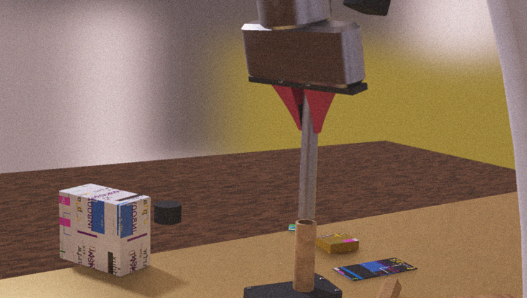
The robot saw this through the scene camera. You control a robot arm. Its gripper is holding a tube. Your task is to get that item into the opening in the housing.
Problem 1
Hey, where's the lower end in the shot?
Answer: (306,217)
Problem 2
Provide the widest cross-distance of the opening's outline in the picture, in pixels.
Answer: 17 px
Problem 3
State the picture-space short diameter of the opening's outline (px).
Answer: 5 px
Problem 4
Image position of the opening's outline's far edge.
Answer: (306,219)
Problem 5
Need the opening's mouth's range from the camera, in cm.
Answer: 60.9 cm
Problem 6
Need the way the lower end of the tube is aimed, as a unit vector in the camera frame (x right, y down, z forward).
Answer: [-0.03, 0.99, 0.16]
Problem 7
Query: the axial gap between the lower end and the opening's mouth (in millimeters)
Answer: 5 mm
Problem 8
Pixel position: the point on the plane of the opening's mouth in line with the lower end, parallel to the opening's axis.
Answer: (306,222)
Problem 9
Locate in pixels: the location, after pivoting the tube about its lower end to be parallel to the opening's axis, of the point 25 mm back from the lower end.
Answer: (307,190)
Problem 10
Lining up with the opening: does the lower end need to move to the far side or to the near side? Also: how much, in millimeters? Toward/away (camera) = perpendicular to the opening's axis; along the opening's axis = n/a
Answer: Unclear from this view: probably between 11 mm to the near side and 3 mm to the far side. A closer look or another angle would help.
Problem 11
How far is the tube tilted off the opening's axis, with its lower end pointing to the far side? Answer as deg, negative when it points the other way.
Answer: 0
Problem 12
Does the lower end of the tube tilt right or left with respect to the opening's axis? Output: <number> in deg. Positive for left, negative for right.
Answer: 0
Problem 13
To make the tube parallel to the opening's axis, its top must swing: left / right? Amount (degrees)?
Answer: 0°
